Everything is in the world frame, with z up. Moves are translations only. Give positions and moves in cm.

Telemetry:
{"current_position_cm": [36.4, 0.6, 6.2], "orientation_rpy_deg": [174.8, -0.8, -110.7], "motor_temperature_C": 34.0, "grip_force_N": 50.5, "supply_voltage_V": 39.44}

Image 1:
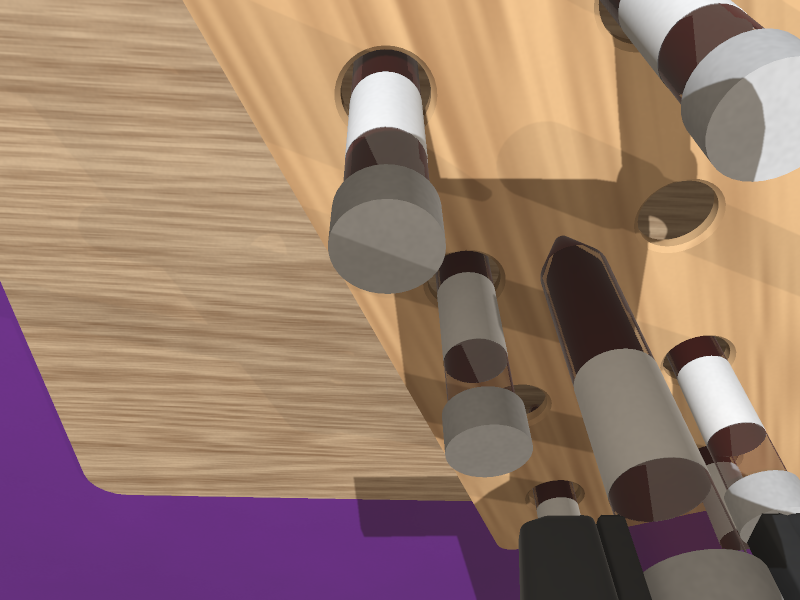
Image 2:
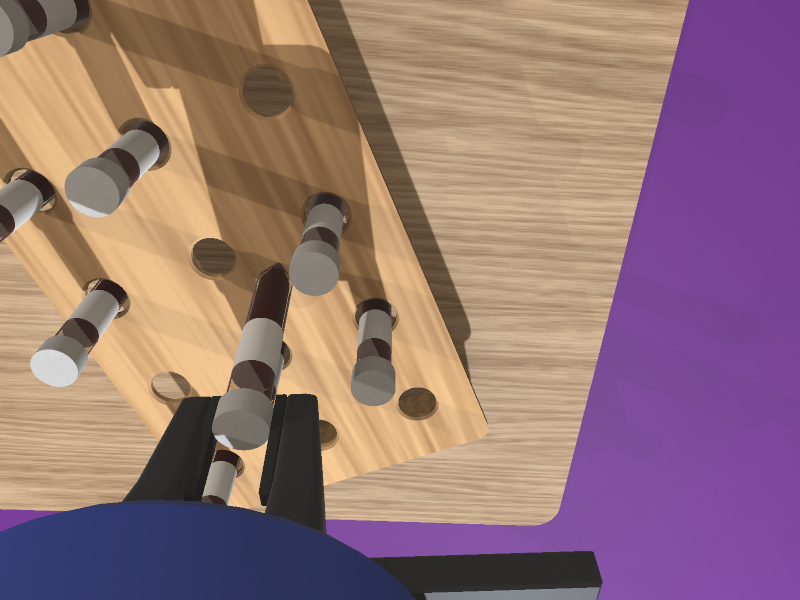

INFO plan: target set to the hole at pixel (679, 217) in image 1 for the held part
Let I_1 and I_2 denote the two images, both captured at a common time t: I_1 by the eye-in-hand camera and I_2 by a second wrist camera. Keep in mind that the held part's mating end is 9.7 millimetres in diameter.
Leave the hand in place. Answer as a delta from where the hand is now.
[0.0, 0.0, 0.0]
